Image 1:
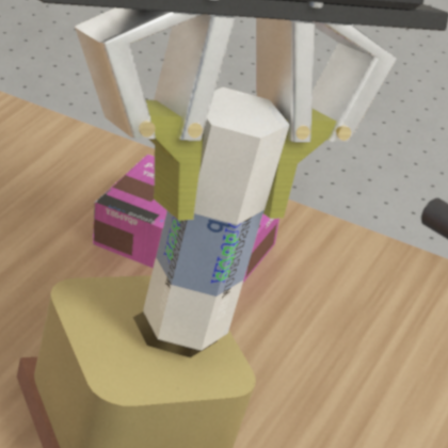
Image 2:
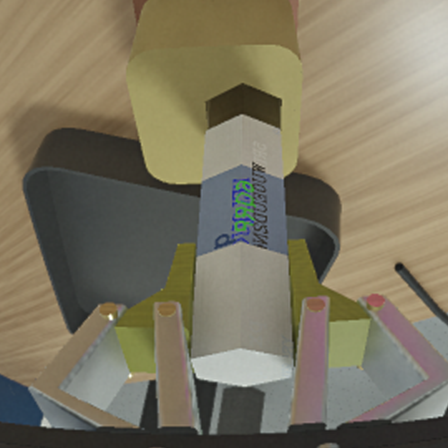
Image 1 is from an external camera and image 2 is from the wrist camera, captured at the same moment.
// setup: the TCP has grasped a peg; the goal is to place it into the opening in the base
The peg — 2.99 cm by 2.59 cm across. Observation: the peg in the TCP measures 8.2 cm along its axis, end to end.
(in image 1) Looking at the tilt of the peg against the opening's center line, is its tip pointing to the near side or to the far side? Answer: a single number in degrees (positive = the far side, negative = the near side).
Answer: +1

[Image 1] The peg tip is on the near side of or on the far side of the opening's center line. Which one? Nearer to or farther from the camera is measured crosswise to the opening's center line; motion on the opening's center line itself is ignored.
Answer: near side

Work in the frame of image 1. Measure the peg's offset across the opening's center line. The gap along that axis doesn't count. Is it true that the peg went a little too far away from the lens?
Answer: No

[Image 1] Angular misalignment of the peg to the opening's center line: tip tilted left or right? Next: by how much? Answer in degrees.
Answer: right, 1°

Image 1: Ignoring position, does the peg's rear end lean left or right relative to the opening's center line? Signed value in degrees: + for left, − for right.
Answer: +1
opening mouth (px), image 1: [175, 329]
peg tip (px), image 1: [185, 321]
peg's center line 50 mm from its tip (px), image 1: [217, 200]
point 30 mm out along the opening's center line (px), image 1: [194, 260]
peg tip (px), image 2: [243, 145]
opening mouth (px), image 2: [244, 116]
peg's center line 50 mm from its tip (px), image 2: [243, 267]
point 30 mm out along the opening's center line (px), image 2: [245, 180]
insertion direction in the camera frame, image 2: [-0.02, -0.74, 0.67]
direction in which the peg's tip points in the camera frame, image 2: [0.00, -0.74, 0.67]
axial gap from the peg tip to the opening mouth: 0.8 cm
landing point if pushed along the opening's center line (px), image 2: [243, 128]
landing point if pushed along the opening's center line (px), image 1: [180, 340]
